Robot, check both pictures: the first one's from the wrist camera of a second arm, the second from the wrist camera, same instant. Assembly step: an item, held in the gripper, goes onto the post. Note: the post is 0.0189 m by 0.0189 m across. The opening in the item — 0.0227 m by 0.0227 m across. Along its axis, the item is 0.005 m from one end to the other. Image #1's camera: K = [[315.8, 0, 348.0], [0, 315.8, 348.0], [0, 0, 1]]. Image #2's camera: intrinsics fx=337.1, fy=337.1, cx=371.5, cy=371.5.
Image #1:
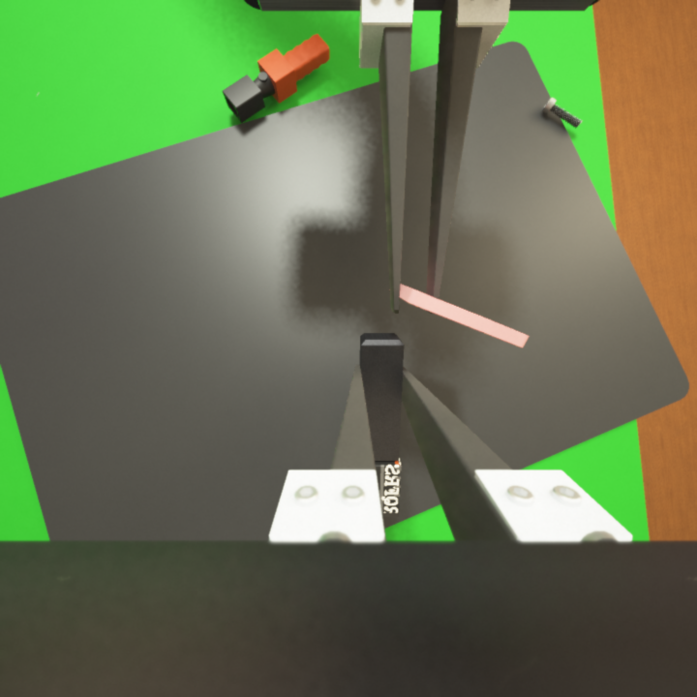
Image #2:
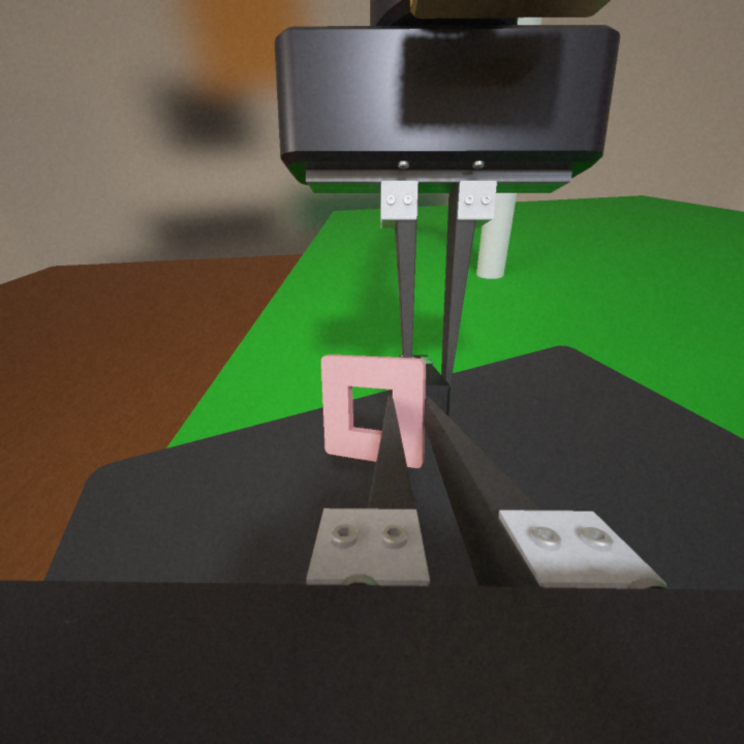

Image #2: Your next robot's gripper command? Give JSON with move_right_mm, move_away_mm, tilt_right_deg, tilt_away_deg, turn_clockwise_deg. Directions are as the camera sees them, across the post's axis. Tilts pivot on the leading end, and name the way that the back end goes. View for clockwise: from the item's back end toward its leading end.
{"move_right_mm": 28.5, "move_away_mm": 8.9, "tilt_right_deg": 20, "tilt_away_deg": 7, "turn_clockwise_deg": 1}
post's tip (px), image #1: (380, 336)
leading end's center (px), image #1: (446, 315)
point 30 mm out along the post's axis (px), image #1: (382, 270)
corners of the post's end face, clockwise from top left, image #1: (364, 332), (394, 332), (399, 339), (365, 339)
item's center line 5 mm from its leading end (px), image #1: (451, 305)
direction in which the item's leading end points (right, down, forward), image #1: [-0.36, 0.90, 0.25]
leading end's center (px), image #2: (374, 407)
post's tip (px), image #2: (432, 404)
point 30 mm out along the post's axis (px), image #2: (443, 425)
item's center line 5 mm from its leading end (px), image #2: (370, 410)
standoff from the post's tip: 10 mm
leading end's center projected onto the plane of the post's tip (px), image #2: (374, 401)
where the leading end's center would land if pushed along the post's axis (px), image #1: (444, 336)
